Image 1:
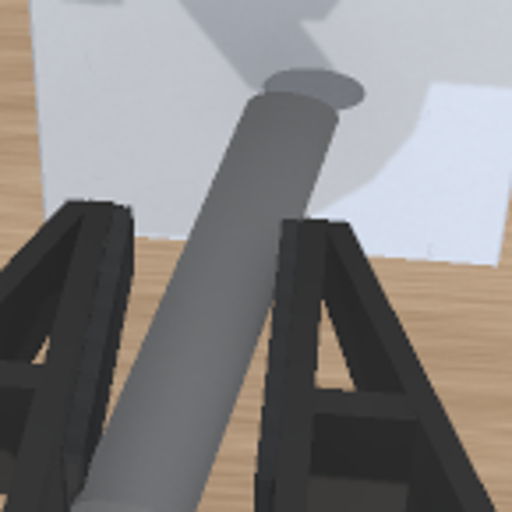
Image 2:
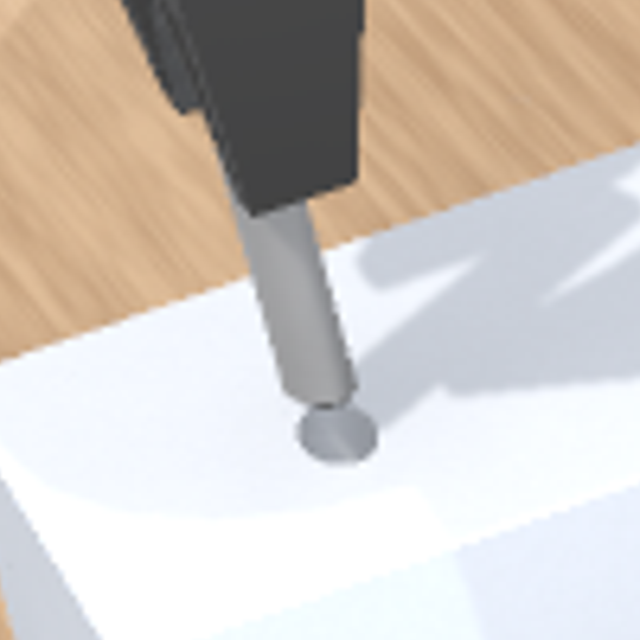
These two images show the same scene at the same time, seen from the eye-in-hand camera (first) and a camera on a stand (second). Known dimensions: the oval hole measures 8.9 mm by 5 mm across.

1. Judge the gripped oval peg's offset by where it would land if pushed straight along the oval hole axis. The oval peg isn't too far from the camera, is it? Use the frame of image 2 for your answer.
Yes, it is.
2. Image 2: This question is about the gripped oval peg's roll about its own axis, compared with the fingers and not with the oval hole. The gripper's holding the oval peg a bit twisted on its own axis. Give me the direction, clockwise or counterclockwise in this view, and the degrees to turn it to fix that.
Clockwise, 6.9°
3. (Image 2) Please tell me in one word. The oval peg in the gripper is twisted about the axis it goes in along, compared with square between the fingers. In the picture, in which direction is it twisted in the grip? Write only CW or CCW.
CCW
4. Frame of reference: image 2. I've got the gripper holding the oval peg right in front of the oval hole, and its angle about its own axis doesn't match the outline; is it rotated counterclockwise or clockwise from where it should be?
It's rotated 7.0° counterclockwise from where it should be.
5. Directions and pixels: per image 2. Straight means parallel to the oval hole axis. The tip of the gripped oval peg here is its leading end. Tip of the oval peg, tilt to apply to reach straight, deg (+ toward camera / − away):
-10.9°
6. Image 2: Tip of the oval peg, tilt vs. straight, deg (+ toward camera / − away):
10.9°
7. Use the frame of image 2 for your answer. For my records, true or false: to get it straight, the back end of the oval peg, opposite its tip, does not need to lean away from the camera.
True
